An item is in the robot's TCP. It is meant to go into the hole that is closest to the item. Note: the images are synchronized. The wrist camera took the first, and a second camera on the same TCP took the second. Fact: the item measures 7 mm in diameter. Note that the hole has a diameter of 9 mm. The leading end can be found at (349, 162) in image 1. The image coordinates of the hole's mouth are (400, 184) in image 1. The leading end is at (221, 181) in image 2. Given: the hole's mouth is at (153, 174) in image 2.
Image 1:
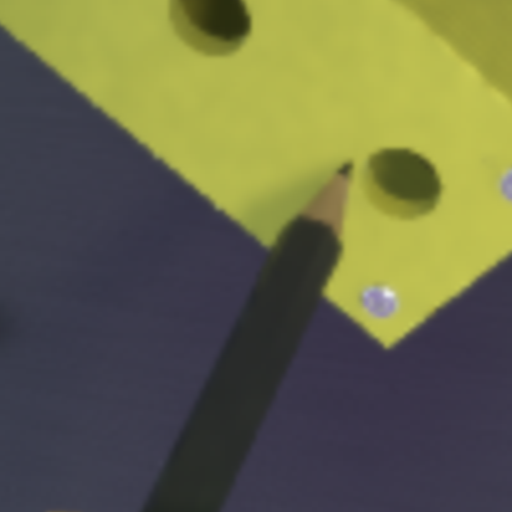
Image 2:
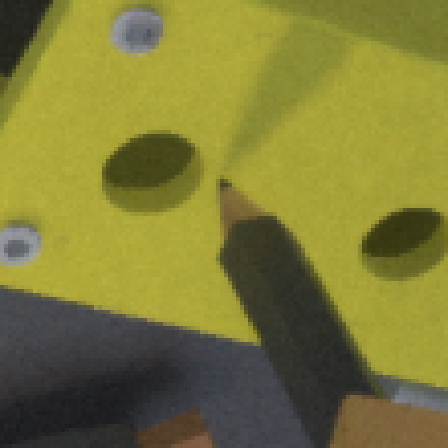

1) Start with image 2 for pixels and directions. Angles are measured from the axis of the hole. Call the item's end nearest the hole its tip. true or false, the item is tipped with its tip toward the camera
false
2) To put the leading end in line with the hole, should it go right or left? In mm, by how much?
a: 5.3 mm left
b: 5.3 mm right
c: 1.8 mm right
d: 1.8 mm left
a
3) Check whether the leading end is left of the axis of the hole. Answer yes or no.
No
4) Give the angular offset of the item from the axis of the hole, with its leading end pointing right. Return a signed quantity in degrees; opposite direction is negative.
-4.1
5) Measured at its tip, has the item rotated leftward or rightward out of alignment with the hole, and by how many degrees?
Leftward, 4.1°
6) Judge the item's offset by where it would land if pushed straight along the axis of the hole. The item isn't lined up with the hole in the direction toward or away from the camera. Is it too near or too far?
Too far
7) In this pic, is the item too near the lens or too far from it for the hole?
Too far
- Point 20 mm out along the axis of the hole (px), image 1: (347, 299)
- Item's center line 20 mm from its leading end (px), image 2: (287, 303)
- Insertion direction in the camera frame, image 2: [-0.33, -0.74, 0.59]
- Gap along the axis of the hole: 0.7 mm
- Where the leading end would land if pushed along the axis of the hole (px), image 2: (219, 176)
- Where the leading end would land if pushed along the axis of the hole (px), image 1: (351, 158)
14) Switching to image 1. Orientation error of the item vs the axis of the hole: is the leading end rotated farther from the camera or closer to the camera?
Closer
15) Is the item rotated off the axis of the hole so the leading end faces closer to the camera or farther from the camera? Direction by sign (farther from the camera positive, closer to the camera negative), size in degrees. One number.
-10.5
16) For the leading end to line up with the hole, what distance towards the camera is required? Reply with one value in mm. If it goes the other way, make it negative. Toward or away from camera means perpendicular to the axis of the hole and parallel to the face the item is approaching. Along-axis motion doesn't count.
-0.2
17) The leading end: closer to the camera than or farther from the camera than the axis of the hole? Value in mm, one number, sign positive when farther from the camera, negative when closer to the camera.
-0.2
